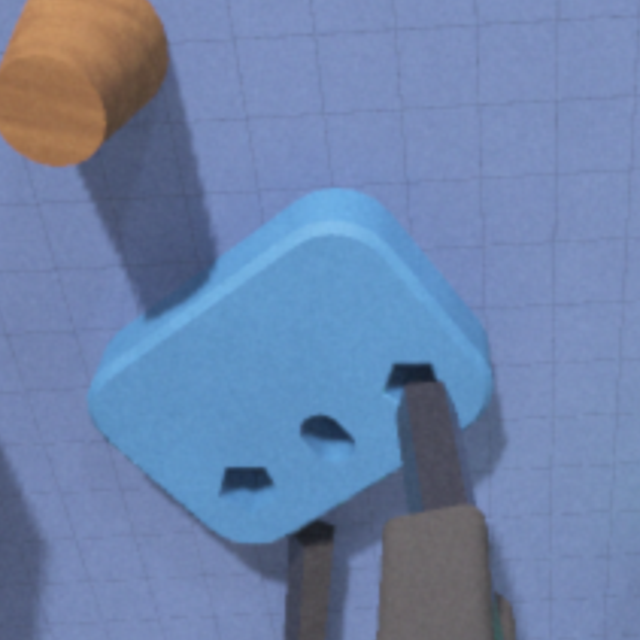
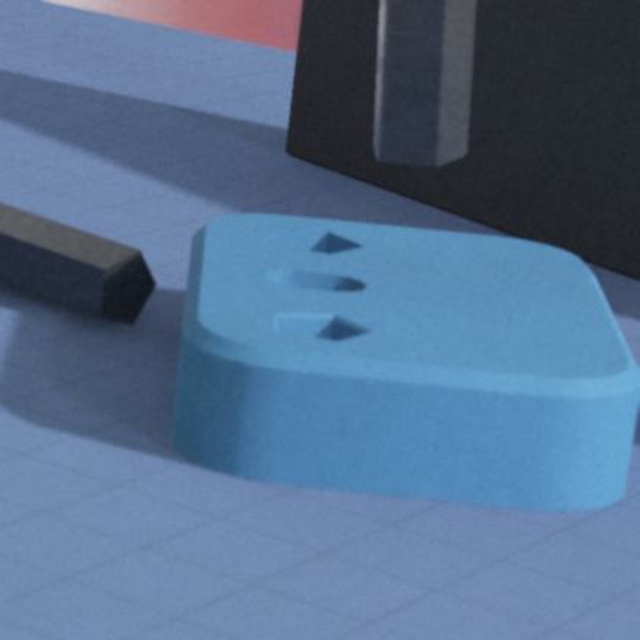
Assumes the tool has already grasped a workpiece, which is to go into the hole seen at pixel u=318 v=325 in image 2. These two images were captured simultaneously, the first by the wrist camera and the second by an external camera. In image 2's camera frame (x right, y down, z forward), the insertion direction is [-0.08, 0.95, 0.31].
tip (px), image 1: (425, 404)
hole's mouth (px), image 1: (412, 385)
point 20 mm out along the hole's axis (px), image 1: (412, 463)
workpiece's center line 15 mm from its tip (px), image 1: (437, 473)
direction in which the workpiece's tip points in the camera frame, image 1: [-0.11, -0.63, 0.77]
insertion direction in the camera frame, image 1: [-0.02, -0.61, 0.79]
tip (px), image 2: (416, 154)
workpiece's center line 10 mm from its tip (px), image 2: (422, 45)
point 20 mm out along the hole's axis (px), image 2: (343, 120)
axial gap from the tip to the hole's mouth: 19.0 mm
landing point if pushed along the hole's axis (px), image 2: (390, 353)
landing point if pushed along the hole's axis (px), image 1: (424, 333)
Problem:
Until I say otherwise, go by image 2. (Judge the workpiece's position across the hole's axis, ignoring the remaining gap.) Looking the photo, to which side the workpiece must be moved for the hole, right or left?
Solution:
Left
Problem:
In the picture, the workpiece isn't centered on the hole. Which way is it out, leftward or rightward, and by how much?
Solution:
Rightward, 7.0 mm
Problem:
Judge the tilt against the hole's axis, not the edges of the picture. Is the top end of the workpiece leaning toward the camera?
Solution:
Yes
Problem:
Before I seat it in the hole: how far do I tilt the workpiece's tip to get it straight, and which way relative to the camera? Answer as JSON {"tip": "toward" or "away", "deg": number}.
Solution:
{"tip": "toward", "deg": 4}
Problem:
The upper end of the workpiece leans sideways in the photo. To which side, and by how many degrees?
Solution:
Left, 4°
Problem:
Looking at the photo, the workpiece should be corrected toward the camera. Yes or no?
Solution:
No
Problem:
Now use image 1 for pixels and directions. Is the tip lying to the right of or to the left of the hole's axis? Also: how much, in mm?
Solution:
right, 1.9 mm
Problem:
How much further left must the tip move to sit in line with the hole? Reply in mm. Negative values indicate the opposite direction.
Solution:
1.9
